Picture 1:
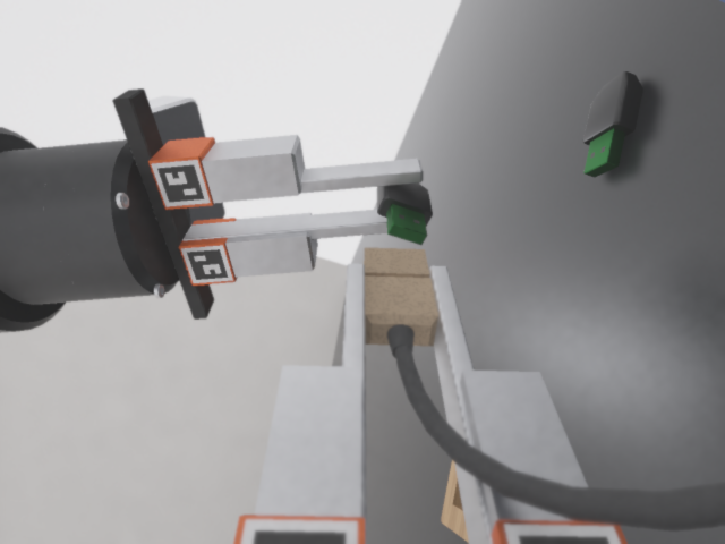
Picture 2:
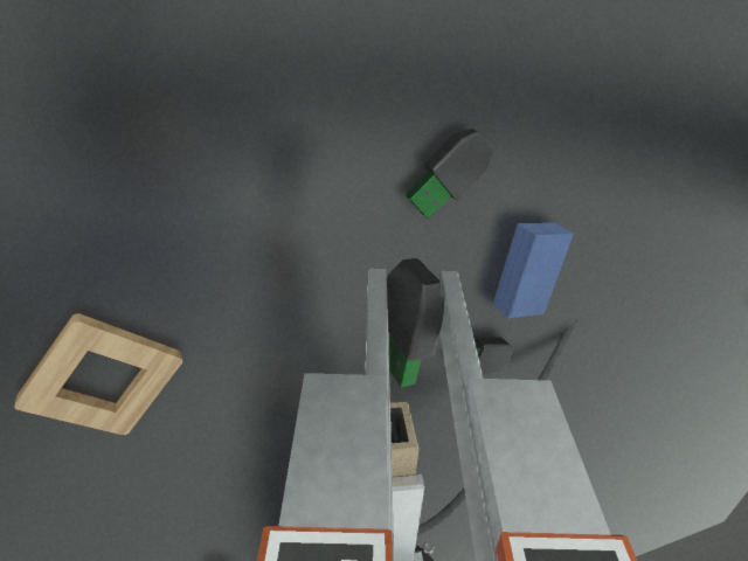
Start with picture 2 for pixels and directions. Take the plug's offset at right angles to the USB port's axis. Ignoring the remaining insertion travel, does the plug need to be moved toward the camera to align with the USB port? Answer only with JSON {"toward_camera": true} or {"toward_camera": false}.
{"toward_camera": true}
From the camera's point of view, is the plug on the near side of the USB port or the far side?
The far side.
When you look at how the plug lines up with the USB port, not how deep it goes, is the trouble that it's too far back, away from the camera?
Yes
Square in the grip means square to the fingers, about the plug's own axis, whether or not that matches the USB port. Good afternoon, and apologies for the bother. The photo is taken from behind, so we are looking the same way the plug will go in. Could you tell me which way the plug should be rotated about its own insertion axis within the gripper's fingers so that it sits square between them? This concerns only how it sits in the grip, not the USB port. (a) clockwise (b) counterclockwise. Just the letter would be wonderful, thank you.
a
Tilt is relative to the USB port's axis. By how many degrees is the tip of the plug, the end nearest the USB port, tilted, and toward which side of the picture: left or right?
6° to the left
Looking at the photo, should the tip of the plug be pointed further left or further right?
It should be pointed further right.
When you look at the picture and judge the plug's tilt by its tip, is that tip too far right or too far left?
The tip is too far left.
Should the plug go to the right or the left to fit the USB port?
It should go to the right.
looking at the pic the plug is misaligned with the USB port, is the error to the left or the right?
to the left
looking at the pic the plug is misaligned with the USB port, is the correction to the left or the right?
to the right
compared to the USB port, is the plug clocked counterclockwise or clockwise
counterclockwise
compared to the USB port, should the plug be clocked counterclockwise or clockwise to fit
clockwise
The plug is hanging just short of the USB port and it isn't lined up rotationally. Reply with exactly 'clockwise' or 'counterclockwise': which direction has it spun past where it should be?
counterclockwise
